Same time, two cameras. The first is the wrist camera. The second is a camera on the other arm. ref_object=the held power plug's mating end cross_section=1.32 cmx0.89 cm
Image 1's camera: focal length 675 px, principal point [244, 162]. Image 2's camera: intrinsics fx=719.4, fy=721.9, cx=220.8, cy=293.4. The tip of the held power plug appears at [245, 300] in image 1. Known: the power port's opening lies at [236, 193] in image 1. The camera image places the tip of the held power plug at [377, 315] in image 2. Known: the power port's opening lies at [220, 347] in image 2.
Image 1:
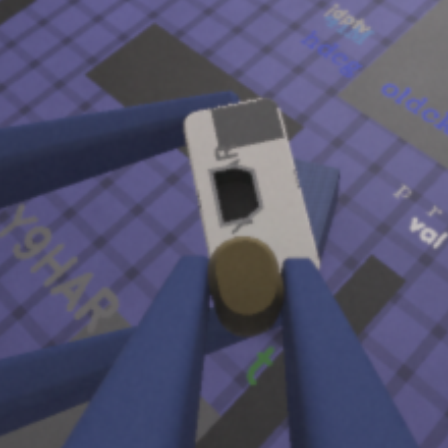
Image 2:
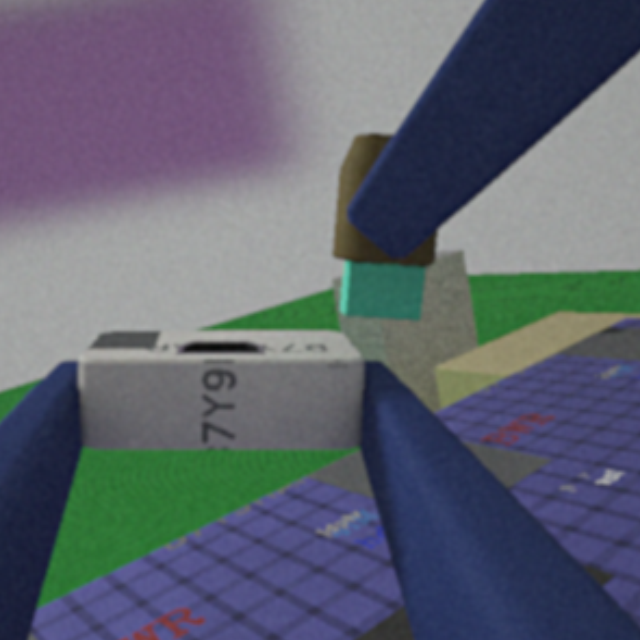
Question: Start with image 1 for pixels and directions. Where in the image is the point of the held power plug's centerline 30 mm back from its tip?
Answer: [245, 278]
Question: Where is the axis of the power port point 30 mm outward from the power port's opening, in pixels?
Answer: [228, 144]
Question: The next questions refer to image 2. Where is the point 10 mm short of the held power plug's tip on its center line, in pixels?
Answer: [382, 259]
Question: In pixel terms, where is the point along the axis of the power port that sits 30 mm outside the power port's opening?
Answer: [220, 183]
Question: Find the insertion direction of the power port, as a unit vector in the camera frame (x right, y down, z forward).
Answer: [0.00, 0.99, 0.14]
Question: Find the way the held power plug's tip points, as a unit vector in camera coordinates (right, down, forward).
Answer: [-0.07, 0.99, 0.11]
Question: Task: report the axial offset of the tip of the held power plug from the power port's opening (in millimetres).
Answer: 6.6 mm
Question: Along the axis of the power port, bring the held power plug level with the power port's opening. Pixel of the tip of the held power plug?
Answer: [376, 351]
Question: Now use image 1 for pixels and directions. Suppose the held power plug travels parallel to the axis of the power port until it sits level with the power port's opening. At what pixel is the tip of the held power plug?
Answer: [246, 305]
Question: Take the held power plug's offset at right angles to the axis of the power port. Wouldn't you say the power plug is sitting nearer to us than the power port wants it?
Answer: Yes
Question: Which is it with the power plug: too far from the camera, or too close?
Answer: Too close to the camera, 28.2 mm.
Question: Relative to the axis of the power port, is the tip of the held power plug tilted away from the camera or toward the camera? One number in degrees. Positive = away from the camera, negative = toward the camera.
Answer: 4
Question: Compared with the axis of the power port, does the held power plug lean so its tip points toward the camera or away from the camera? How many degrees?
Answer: Away, 4°
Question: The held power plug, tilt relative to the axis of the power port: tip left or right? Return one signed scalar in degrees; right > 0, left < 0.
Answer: -2
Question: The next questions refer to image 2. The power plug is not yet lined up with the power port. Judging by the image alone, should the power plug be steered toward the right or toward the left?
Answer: Toward the left
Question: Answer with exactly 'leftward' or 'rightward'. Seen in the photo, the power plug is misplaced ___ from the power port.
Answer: rightward
